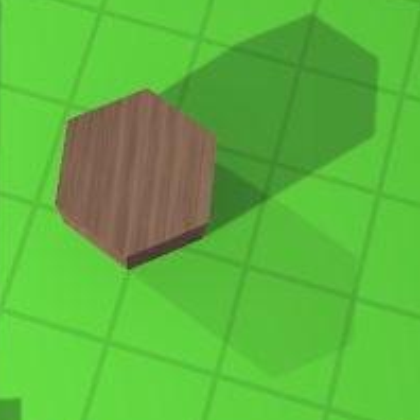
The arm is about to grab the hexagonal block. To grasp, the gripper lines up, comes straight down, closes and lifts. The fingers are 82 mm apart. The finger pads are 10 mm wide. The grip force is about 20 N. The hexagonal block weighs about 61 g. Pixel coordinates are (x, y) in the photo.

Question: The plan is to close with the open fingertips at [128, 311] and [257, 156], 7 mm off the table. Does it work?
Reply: No.
